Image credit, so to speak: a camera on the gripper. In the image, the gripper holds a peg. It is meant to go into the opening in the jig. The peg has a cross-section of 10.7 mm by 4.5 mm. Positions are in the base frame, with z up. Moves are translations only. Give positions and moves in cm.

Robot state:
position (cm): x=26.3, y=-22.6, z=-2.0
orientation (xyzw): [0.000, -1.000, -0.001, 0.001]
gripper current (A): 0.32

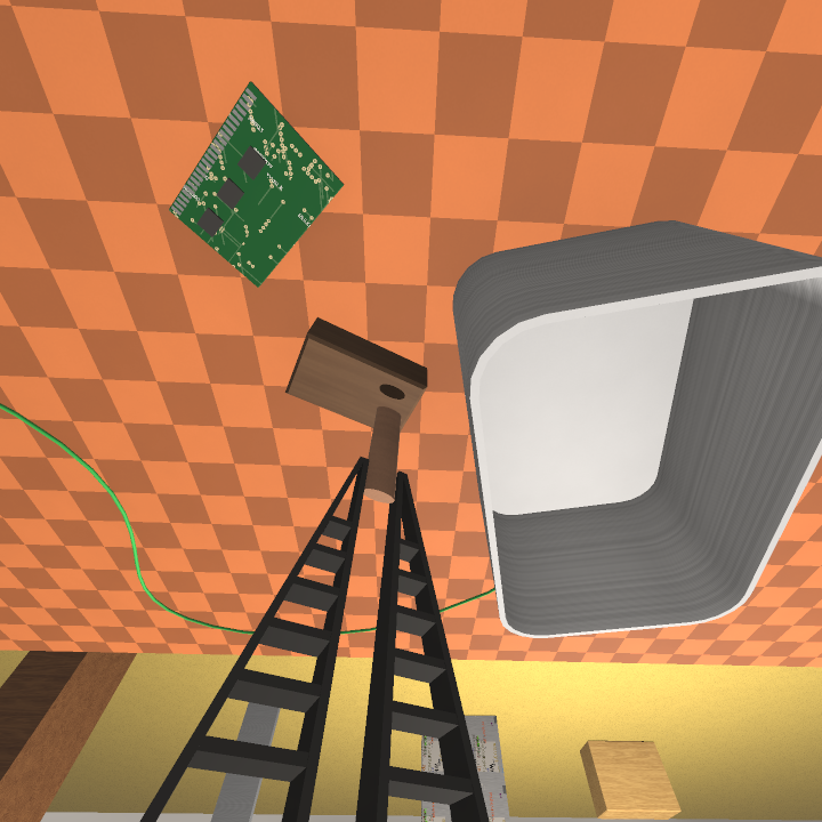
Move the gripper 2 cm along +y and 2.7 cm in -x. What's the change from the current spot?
x=-2.7, y=2.0, z=0.0
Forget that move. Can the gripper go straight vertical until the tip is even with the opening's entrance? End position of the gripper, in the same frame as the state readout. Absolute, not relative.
x=26.3, y=-22.6, z=-3.6
